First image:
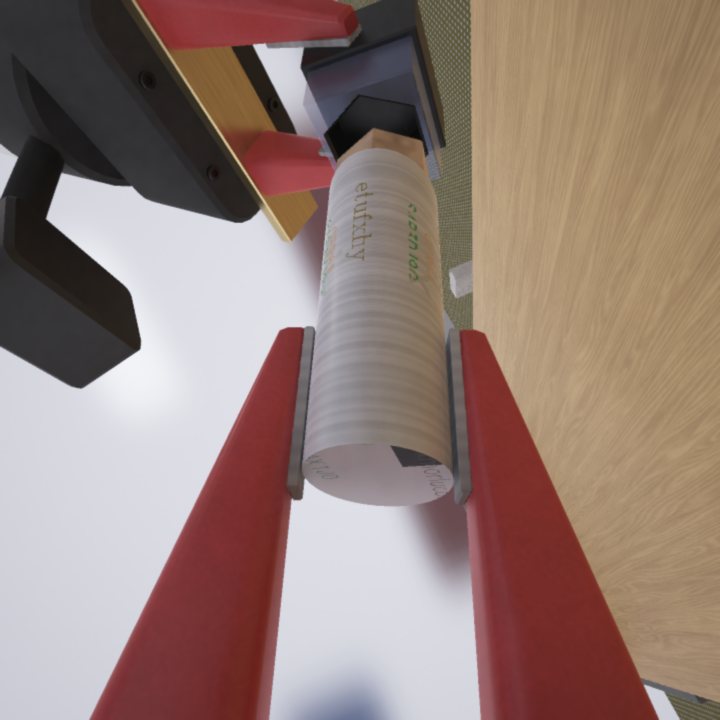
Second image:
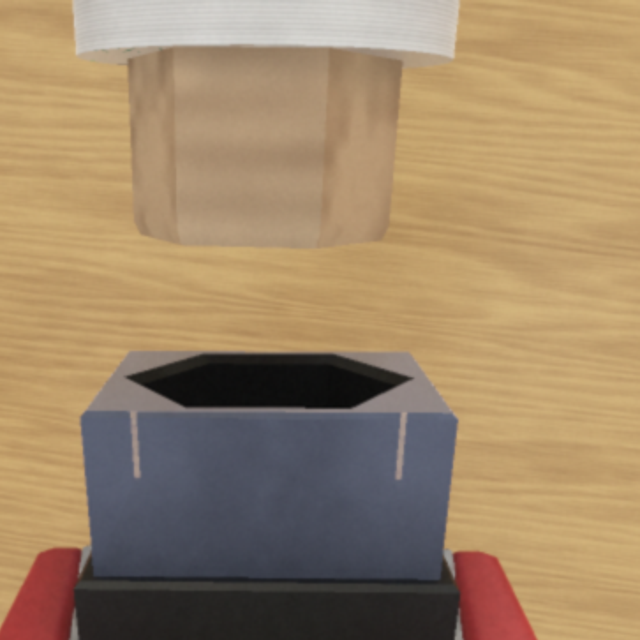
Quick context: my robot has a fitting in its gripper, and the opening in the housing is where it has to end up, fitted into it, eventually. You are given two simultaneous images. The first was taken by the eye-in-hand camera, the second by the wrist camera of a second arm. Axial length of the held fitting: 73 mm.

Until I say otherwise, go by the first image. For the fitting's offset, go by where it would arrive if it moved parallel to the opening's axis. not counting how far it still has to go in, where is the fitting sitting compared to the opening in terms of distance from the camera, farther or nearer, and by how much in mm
nearer, 2 mm

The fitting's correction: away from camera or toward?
Away from the camera.

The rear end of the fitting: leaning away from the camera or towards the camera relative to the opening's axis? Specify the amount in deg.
1° away

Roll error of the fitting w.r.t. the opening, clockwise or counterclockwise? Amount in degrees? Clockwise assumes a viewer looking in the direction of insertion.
5° clockwise

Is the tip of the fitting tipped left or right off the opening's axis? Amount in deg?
0°

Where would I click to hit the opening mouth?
[376, 144]

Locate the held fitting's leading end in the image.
[384, 168]

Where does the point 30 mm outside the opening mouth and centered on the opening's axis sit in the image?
[374, 232]

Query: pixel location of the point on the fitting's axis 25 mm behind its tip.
[383, 249]

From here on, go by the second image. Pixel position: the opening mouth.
[268, 377]

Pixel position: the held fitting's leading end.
[259, 237]

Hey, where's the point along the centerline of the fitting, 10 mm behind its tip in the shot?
[262, 102]

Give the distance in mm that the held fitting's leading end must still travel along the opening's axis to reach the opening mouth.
11 mm

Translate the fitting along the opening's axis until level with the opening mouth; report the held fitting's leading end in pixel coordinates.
[258, 371]

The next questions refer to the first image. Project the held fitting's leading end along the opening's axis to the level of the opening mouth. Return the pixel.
[385, 138]
